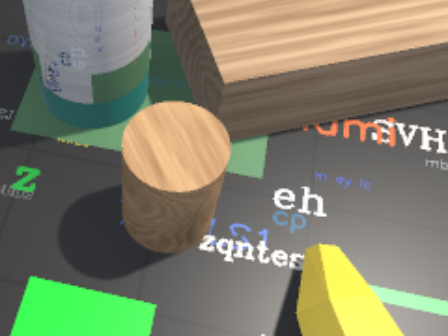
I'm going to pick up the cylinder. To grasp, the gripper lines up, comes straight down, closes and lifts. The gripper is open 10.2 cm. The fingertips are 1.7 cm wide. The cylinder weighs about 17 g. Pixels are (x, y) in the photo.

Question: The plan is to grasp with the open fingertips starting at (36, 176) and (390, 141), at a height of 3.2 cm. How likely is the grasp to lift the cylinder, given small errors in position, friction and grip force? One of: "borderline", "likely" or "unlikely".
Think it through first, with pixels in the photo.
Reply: Way in: clear.
The fingers overlap it by 0.8 cm from their tips.
Width at the pads: 2.9 cm
Once gripped, the pads press on it head-on.
Weight: about 17 g
Center of mass: (171, 181), 0.1 cm horizontally from the middle of where it's gripped
The pads can hold that.
Answer: likely
